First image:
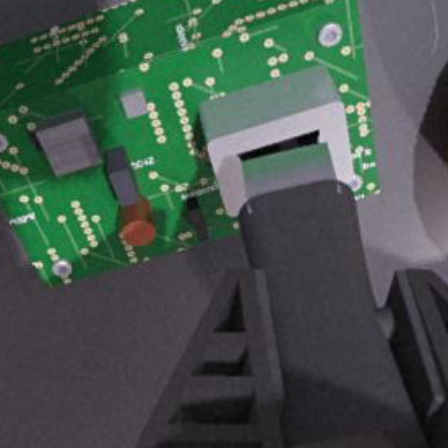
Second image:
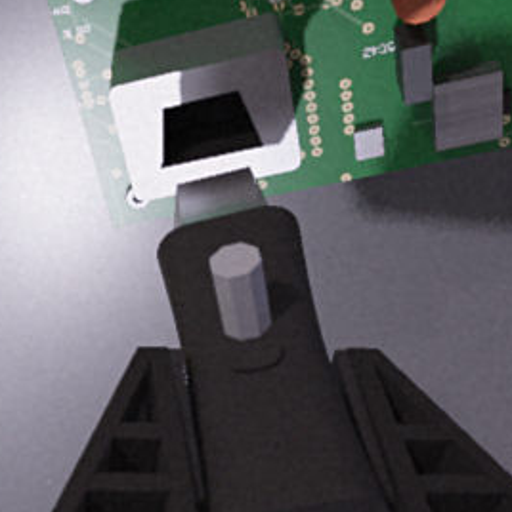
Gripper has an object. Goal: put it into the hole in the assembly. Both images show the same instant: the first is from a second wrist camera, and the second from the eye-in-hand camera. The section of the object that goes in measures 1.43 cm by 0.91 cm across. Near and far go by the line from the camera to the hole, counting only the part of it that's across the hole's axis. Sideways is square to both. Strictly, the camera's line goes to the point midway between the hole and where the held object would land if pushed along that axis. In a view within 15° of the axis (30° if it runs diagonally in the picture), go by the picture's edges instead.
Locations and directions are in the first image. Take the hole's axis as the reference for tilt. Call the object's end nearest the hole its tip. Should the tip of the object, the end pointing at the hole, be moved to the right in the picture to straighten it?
No
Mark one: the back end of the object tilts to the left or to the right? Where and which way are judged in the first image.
left
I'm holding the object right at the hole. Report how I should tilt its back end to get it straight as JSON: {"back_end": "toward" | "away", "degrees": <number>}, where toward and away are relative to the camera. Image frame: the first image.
{"back_end": "away", "degrees": 4}
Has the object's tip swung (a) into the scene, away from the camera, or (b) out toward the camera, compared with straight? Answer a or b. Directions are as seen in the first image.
a
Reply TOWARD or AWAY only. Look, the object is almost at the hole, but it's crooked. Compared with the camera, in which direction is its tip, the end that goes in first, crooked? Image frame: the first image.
AWAY
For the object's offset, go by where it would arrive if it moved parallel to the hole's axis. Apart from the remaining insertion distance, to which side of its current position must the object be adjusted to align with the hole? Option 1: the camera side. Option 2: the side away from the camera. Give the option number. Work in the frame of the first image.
2
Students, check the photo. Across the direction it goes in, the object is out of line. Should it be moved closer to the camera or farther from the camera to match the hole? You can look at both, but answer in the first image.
Farther
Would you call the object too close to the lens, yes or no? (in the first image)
Yes
